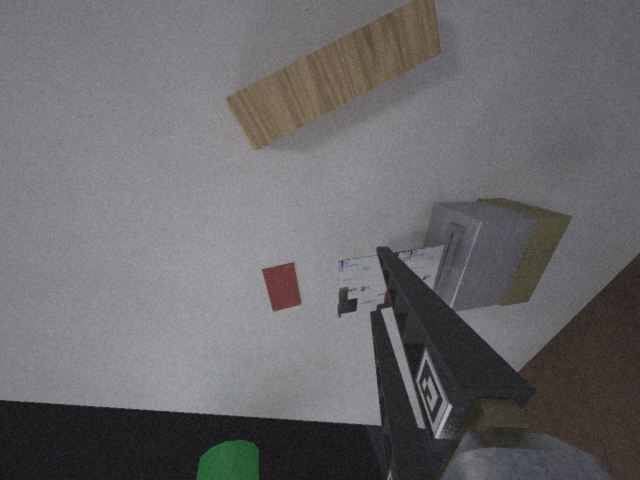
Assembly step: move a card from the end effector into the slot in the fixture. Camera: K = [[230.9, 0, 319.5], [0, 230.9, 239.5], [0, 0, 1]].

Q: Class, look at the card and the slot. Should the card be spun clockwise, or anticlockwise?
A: anticlockwise
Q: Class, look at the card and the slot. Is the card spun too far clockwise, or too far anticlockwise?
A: clockwise
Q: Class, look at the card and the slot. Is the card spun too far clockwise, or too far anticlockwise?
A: clockwise
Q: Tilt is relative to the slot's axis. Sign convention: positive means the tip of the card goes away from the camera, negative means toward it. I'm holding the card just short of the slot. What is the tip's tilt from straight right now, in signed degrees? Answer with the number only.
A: -2
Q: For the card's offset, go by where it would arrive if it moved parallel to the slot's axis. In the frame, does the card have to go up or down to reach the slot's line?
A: It has to go up in the frame.
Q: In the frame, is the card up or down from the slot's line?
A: It's down from the line in the frame.
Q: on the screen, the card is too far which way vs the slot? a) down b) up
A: a
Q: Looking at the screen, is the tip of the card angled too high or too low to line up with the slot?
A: Too high
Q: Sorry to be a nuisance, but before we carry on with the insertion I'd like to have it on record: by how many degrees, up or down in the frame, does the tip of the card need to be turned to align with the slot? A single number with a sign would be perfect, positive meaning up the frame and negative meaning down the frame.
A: -3°
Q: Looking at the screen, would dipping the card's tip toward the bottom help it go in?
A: Yes
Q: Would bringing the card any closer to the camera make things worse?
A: No
